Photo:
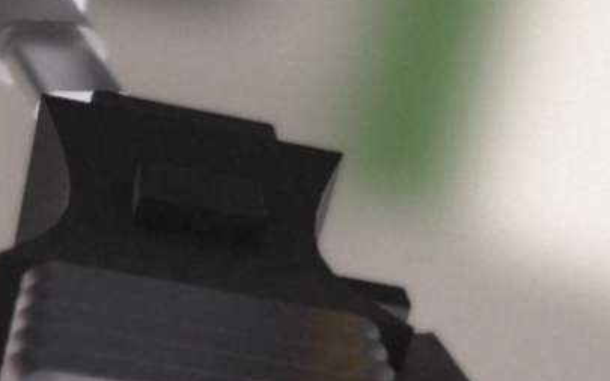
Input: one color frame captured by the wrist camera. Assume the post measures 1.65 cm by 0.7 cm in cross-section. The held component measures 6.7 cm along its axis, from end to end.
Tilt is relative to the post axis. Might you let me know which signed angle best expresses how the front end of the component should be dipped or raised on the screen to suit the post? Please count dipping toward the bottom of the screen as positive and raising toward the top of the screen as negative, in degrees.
-3°
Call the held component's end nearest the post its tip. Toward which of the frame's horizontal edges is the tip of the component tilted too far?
Toward the bottom edge
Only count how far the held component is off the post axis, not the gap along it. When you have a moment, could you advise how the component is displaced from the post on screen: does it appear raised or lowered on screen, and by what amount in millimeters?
Raised, 4.8 mm
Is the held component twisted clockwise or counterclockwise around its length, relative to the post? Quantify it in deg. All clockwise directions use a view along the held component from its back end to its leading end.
Clockwise, 4°
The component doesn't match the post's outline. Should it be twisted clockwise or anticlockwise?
anticlockwise
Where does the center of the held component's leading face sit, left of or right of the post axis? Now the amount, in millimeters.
Right, 4.3 mm
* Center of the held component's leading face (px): (173, 156)
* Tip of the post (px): (87, 113)
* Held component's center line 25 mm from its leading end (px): (176, 246)
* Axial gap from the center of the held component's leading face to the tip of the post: 28.4 mm
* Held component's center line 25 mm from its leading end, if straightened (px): (246, 249)
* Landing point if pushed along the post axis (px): (113, 80)
